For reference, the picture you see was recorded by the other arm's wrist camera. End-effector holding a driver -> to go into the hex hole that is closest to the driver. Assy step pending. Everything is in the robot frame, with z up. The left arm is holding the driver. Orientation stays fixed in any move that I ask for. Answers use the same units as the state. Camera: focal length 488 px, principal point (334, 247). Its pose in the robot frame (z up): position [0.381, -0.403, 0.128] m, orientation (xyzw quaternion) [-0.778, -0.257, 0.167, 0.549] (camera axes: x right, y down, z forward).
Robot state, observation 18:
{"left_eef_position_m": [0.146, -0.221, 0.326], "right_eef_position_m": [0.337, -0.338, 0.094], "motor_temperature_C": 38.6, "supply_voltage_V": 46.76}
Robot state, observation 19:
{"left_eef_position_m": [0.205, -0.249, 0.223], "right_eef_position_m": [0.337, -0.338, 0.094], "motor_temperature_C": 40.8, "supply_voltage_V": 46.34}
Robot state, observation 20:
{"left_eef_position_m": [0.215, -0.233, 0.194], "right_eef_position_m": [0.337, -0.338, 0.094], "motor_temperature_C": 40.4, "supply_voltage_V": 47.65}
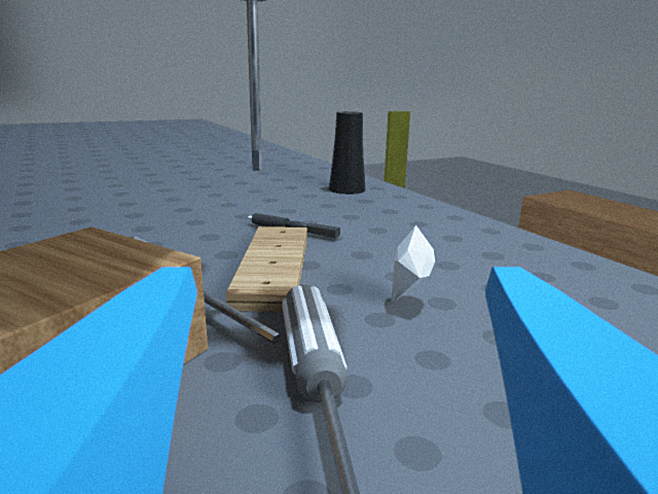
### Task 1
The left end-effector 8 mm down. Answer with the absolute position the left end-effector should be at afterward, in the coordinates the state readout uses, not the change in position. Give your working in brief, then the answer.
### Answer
Now at [0.215, -0.233, 0.194]
Move by [0.000, 0.000, -0.008]
x: 0.215 + 0.000 = 0.215
y: -0.233 + 0.000 = -0.233
z: 0.194 - 0.008 = 0.186
Answer: [0.215, -0.233, 0.186]
